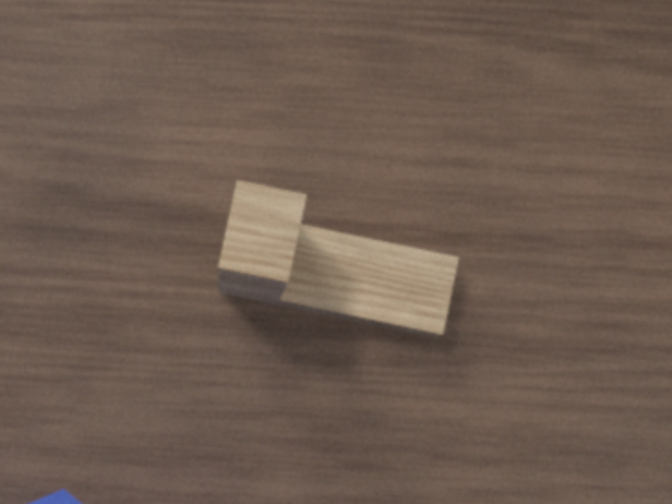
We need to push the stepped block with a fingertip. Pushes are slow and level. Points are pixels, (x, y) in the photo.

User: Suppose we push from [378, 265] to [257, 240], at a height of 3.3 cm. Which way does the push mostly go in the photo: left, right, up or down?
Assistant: left

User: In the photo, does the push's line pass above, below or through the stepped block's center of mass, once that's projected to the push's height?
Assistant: Through it

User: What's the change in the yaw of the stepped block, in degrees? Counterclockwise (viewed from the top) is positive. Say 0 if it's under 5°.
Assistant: 0
